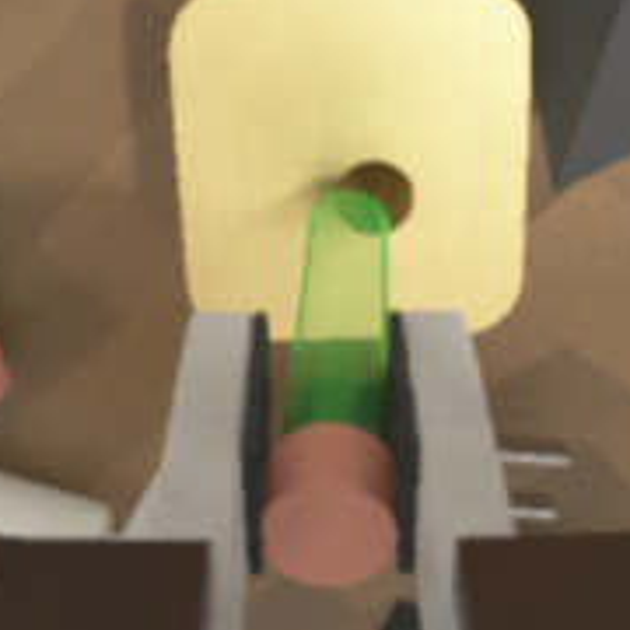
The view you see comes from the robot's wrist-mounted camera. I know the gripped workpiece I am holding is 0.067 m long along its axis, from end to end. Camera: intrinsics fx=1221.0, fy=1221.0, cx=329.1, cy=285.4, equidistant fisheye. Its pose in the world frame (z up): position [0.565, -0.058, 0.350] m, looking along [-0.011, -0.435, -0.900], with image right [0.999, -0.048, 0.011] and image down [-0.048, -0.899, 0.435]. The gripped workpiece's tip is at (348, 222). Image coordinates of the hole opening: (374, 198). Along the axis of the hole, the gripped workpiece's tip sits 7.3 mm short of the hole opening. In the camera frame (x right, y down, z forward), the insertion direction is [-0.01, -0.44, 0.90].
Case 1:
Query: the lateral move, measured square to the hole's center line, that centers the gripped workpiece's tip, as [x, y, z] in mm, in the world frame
[4.1, 0.6, 0.0]

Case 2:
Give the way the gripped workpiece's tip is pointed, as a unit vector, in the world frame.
[0.06, 0.08, -1.00]

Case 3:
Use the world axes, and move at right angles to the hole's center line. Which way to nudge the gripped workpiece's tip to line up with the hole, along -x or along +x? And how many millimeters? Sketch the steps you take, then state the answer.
Move right ≈ 4.2 mm, along [1.00, 0.05, 0.00]
Move farther from the camera ≈ -0.4 mm, along [0.05, -1.00, 0.00]
x: 4.2 × 1.0 + -0.4 × 0.05 = 4.2 mm
Answer: +x, 4.2 mm

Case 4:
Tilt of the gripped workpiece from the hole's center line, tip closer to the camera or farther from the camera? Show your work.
If it were straight, the gripped workpiece would be seen about 23° from end-on
It's seen about 28° from end-on
Its back end leans 28 - 23 = 5° farther from the camera, so its tip points closer to the camera
Answer: closer

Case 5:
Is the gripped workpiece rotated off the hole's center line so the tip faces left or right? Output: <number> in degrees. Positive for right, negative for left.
4
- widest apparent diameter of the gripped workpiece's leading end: 71 px
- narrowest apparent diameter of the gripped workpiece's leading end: 63 px
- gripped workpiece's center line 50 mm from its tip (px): (334, 432)
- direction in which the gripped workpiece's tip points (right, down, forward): [0.04, -0.51, 0.86]
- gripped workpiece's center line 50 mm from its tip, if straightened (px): (359, 401)
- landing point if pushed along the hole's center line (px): (347, 203)
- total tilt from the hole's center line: 6°
